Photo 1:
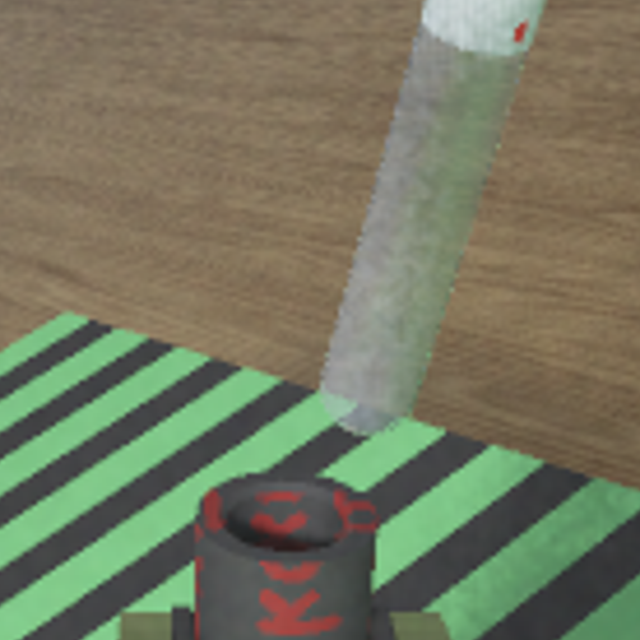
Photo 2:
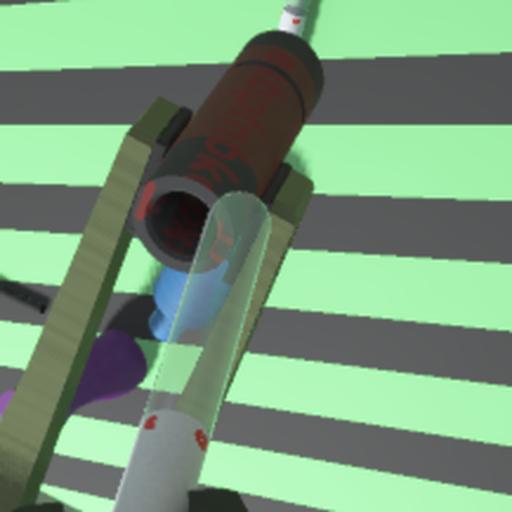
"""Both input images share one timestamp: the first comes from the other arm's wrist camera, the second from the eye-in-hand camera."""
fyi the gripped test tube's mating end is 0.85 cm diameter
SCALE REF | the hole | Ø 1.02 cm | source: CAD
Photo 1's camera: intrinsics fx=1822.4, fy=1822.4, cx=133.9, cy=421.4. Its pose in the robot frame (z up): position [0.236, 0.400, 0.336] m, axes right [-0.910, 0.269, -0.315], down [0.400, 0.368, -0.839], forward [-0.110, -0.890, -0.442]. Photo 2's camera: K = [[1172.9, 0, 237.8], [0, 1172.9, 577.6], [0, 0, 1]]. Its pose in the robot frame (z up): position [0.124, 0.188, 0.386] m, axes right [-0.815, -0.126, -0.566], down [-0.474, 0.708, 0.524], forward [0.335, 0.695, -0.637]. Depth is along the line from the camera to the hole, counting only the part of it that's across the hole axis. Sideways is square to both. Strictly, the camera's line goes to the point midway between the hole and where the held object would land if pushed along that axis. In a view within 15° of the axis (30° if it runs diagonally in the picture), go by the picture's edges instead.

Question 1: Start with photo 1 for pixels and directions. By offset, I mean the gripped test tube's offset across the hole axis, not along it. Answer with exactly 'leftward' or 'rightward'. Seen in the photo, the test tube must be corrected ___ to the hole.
leftward
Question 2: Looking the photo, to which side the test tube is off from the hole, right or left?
Right
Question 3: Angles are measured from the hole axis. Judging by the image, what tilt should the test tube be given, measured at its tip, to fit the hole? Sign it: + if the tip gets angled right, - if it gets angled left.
10°
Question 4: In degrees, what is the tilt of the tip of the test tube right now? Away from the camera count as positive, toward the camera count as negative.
+9°
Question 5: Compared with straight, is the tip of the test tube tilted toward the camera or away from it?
The tip is tilted 9° away from the camera.
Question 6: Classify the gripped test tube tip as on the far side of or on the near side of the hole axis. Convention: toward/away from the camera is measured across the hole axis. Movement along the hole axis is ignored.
far side
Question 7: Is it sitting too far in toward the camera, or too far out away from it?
Too far out away from it
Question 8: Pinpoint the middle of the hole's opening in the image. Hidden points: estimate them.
(286, 515)
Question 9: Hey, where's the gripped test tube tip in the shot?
(358, 423)
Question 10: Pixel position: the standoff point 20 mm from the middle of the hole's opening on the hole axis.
(296, 299)
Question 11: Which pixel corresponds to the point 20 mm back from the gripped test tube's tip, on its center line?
(414, 235)
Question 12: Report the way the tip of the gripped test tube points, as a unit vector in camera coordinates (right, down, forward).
[-0.16, 0.77, 0.61]
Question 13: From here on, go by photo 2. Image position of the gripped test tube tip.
(245, 203)
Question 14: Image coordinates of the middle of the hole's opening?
(182, 226)
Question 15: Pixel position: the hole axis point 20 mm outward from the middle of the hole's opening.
(131, 304)
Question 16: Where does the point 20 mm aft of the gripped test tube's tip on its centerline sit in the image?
(211, 313)
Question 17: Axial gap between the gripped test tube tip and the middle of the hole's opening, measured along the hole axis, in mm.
3.1 mm
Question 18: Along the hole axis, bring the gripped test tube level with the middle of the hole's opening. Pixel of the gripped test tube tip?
(252, 191)
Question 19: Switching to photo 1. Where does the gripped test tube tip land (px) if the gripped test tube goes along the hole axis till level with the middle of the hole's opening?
(355, 454)
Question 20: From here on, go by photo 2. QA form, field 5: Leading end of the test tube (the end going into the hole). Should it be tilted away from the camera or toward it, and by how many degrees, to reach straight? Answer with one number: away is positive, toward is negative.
9°
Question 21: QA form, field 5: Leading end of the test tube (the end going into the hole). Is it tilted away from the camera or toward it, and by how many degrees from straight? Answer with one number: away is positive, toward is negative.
-9°
